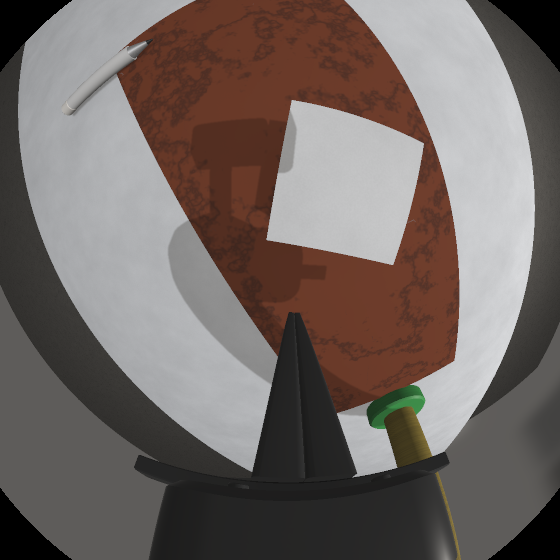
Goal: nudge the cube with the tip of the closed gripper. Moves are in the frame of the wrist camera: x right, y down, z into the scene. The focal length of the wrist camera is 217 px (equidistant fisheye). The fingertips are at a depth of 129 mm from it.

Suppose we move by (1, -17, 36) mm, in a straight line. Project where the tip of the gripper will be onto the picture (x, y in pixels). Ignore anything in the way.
(291, 289)

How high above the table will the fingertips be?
8 mm

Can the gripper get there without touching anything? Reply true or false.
true

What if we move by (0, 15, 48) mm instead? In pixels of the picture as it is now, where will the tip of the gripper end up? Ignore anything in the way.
(289, 327)

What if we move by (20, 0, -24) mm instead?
(335, 328)

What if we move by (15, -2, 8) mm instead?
(315, 315)

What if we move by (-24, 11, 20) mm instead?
(257, 330)

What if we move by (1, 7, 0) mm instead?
(295, 332)

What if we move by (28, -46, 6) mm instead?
(335, 246)

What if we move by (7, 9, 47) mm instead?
(298, 320)
